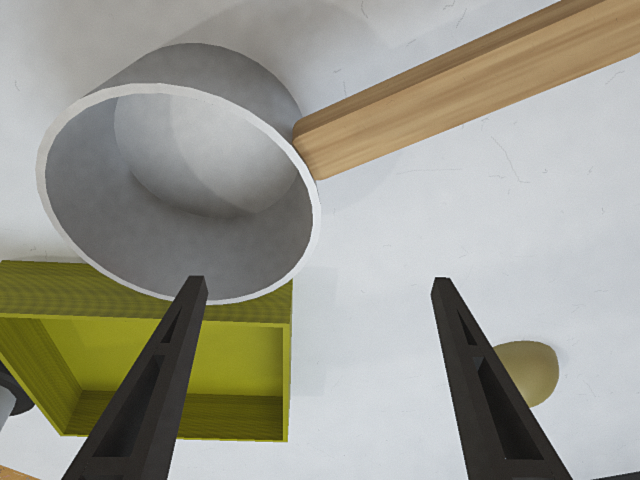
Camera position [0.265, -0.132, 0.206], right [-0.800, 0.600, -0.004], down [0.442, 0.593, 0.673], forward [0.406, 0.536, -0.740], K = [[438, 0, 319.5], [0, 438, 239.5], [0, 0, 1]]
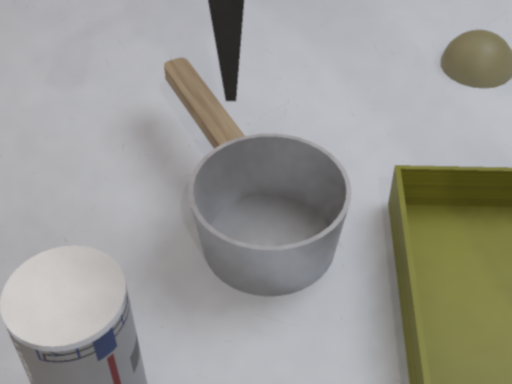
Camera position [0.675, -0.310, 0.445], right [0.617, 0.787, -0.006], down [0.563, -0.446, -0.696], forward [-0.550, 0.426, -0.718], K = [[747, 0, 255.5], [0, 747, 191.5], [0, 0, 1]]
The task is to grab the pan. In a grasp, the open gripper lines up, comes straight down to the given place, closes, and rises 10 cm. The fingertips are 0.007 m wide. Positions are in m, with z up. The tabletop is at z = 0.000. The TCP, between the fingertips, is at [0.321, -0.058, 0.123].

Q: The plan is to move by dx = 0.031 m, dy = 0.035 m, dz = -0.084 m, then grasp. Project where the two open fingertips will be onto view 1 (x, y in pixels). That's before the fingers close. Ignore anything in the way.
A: [248, 221] and [377, 222]

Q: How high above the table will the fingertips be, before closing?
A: 0.039 m

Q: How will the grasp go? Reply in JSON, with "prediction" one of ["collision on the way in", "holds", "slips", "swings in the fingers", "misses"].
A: {"prediction": "swings in the fingers"}

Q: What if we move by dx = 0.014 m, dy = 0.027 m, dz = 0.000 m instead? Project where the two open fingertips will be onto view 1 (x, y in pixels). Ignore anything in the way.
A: [238, 346] and [432, 347]

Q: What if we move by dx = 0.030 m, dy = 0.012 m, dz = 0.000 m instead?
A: [167, 341] and [364, 342]
